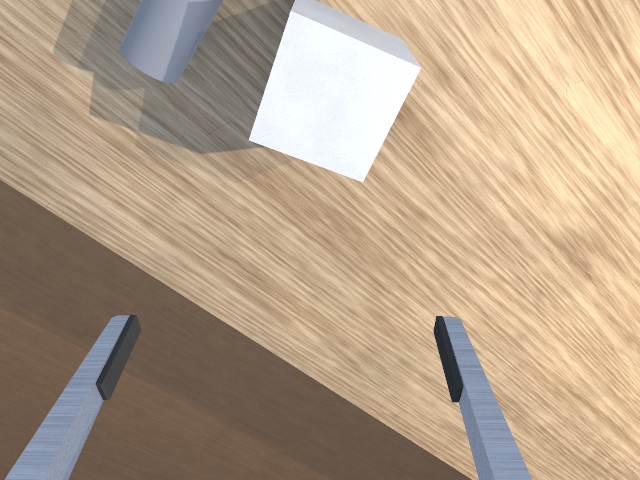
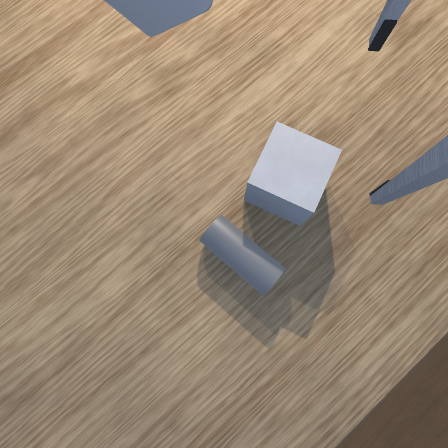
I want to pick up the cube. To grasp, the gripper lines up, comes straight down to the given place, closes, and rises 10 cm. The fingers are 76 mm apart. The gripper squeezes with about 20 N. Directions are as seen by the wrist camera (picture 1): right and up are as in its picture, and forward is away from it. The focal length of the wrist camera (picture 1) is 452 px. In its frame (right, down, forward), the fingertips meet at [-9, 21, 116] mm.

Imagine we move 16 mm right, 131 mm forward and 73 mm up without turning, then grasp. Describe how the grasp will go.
It slips out as the fingers close.
